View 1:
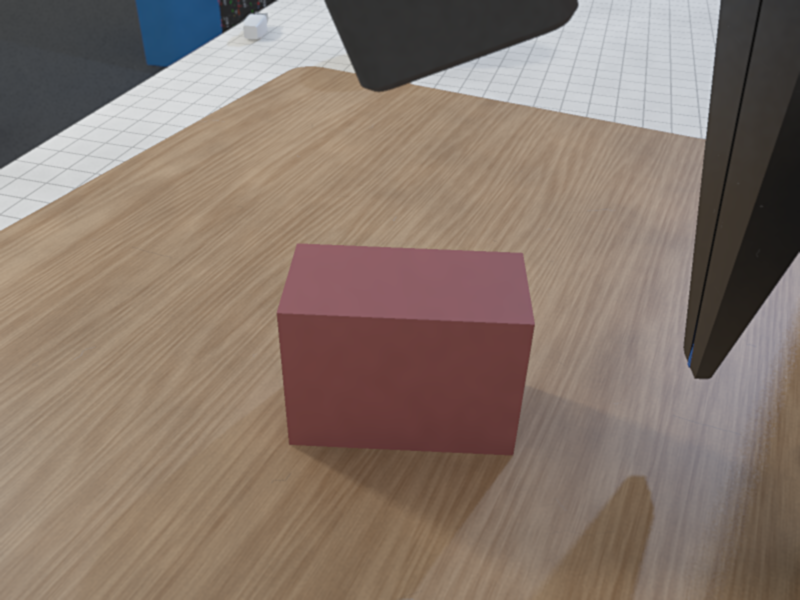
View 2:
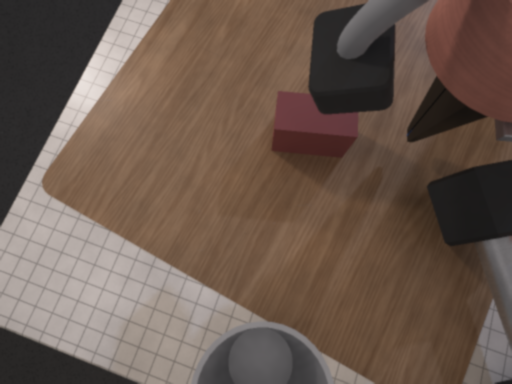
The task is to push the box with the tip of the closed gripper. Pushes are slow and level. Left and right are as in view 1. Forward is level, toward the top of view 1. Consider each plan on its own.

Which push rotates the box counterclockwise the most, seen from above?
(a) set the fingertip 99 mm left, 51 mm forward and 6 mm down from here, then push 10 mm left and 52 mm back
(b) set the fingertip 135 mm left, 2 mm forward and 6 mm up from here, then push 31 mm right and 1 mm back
(a)

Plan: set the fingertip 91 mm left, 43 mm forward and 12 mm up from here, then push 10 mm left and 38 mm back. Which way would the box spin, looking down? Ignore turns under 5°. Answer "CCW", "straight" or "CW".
CCW

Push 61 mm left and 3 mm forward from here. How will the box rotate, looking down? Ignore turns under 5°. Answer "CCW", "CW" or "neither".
neither

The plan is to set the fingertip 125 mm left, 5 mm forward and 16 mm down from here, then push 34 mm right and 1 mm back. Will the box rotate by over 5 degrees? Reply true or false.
false

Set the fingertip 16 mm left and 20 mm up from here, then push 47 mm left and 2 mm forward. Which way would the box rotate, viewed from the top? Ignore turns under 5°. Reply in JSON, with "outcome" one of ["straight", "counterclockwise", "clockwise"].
{"outcome": "straight"}

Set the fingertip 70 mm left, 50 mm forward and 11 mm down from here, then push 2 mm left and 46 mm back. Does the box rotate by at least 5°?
Yes

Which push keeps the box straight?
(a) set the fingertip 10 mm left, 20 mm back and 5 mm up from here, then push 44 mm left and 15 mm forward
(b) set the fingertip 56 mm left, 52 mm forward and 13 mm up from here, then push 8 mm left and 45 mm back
(a)

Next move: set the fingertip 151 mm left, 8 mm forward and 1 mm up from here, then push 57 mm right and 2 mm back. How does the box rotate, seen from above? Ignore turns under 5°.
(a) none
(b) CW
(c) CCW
a

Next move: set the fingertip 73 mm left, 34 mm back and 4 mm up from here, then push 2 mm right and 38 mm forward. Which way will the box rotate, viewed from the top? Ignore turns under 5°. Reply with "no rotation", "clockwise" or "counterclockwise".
counterclockwise
